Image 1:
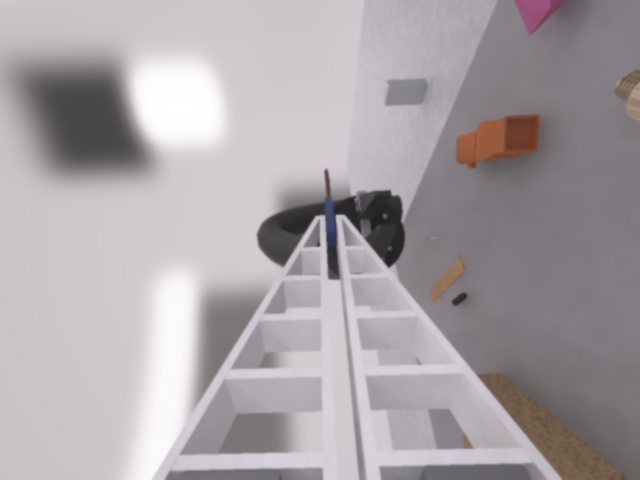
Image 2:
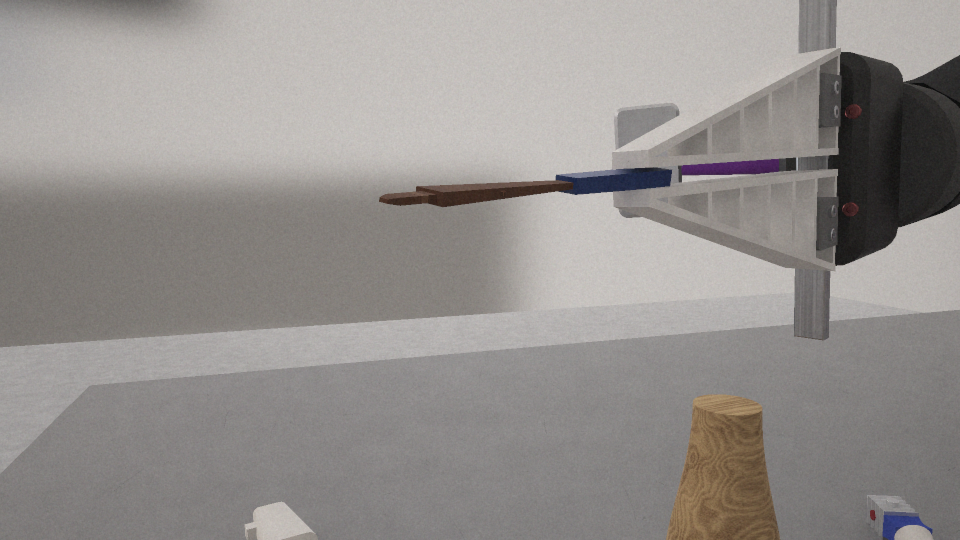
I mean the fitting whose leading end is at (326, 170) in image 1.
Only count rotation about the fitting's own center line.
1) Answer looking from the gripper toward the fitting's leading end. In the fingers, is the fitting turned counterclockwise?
yes
